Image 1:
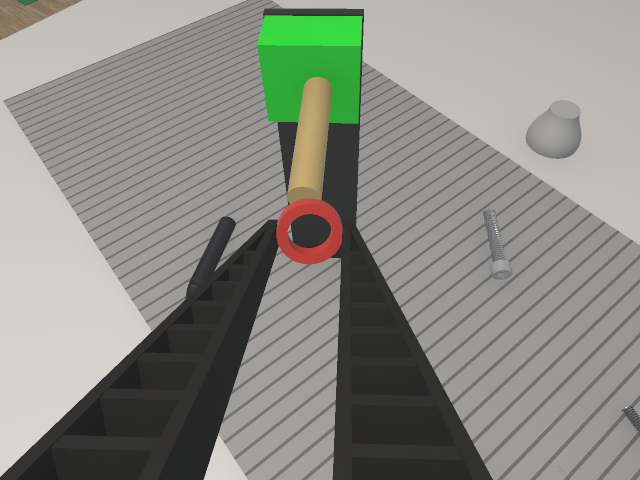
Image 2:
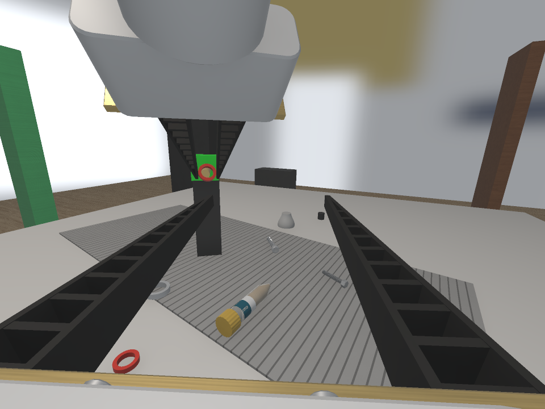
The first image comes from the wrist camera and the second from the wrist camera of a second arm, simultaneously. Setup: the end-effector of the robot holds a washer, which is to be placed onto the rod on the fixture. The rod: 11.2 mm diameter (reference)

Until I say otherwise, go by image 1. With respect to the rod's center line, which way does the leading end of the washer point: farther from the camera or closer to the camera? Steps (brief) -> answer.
If it were straight, the washer would be seen about 52° from end-on
It's seen about 24° from end-on
Its tail end leans 52 - 24 = 28° closer to the camera, so its leading end points farther from the camera
Final answer: Farther
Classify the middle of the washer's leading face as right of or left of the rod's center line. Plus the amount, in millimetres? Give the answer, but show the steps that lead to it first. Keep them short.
Leading end at [309, 228], rod at [304, 198]
Gap along the axis ≈ 14.6 mm
Pushed straight on, it lands at [313, 192]
Its miss has a component of 8.3 px right
Scale that way ≈ 3.11 px/mm
Offset = 8.3 / 3.11 = 2.7 mm
Final answer: 2.7 mm right
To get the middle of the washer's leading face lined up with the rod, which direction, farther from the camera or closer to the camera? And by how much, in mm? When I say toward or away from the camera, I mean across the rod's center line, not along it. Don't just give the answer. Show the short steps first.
Leading end at [309, 228], rod at [304, 198]
Gap along the axis ≈ 14.6 mm
Pushed straight on, it lands at [313, 192]
Its miss has a component of 7.3 px closer to the camera
Scale that way ≈ 2.07 px/mm
Offset = 7.3 / 2.07 = 3.5 mm
Final answer: 3.5 mm farther
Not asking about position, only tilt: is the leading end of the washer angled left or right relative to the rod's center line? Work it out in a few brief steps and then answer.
Leading end at [309, 228]
10 mm back along its center line: [310, 242]
If it were straight, that would be at [306, 255]
The difference has a component of 2.9 px right
At about 3.5 px/mm, that's 2.9 / 3.5 = 0.8 mm
Its tail end leans asin(0.8 / 10) = 5° that way, so its leading end points left
Final answer: Left
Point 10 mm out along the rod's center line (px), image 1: [301, 222]
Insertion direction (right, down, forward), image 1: [0.08, -0.80, 0.60]
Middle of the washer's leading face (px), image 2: [207, 173]
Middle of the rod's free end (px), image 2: [204, 174]
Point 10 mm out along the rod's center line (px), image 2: [204, 175]
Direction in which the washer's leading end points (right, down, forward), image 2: [-0.35, 0.22, 0.91]
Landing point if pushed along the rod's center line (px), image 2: [207, 171]
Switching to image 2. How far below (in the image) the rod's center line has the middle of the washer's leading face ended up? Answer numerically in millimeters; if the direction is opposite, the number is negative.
-3.1
